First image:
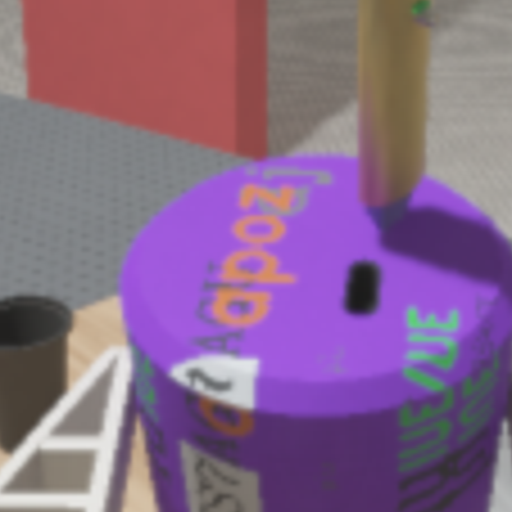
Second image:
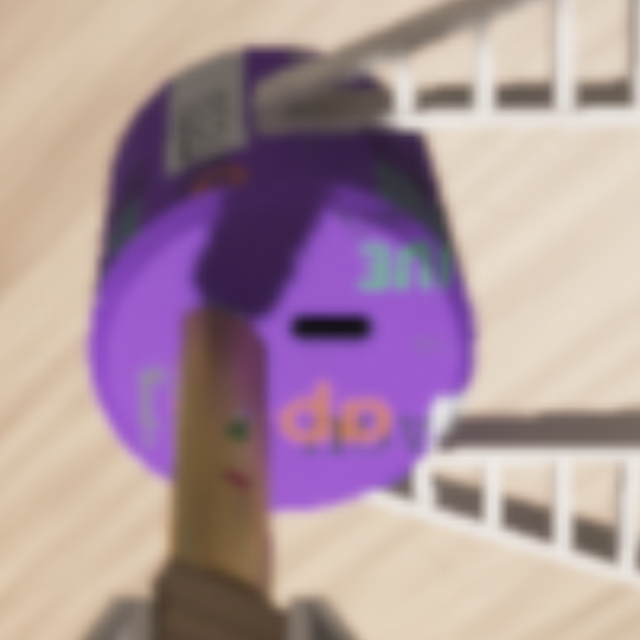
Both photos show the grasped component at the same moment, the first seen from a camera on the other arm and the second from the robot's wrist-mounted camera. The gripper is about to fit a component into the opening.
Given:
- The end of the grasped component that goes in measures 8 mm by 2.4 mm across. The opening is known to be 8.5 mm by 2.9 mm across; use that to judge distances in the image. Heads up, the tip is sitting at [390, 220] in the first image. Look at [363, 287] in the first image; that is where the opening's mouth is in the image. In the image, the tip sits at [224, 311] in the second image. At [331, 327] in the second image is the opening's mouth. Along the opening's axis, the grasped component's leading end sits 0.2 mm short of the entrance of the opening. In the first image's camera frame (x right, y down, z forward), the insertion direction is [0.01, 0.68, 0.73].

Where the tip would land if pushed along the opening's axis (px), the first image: [390, 222]
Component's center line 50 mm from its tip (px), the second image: [220, 609]
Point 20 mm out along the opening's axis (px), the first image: [366, 124]
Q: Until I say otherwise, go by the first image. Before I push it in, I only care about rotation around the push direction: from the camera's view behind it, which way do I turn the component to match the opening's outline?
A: Counterclockwise
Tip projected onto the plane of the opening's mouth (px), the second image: [224, 310]
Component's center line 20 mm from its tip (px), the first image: [394, 62]
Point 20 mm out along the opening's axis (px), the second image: [343, 428]
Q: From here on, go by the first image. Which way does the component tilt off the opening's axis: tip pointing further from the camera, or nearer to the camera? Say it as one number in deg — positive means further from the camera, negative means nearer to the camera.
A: -1
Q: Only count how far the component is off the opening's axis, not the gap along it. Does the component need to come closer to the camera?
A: Yes.
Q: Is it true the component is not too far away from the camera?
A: No
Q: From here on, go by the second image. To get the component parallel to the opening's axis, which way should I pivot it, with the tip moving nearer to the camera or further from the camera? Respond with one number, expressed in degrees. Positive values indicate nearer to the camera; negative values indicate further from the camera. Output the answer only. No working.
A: -1
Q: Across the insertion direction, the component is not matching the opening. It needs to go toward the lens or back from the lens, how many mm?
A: Back from the lens, 3.0 mm.
